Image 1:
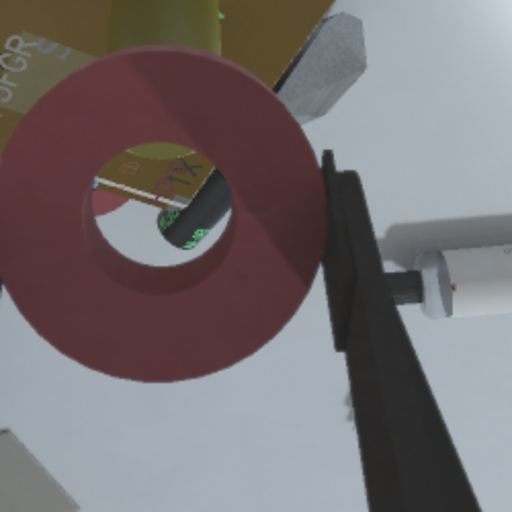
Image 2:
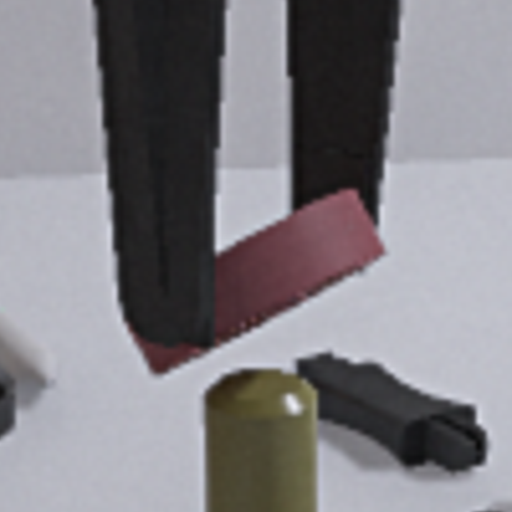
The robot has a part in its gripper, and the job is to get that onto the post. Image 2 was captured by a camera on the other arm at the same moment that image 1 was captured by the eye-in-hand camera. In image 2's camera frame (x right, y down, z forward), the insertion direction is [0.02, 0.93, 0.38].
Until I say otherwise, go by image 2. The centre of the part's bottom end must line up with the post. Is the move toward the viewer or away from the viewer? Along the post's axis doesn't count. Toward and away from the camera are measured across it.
Away

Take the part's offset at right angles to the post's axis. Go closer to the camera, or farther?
Farther.

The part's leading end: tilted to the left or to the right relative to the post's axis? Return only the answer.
Right

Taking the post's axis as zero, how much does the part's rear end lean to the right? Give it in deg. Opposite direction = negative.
-27

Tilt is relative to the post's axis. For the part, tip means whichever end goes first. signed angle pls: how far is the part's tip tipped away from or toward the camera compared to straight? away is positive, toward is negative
-22°

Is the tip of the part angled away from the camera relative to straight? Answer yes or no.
no

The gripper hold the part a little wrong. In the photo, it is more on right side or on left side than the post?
Right side

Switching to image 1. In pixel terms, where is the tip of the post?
(162, 124)

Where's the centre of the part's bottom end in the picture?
(162, 197)

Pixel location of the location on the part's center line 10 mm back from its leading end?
(159, 217)

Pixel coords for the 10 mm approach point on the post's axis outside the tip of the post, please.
(161, 178)

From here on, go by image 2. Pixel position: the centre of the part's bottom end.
(270, 315)

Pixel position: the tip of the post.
(259, 383)

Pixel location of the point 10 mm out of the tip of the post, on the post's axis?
(258, 321)

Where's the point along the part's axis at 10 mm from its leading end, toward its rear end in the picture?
(239, 257)

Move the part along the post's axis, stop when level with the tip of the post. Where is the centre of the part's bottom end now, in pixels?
(271, 386)

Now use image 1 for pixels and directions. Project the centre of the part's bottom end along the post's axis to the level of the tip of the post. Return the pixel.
(163, 135)

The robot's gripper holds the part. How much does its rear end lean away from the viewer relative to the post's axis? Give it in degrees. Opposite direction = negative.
-34

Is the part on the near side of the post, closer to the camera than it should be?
No

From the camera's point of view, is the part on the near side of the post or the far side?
The far side.
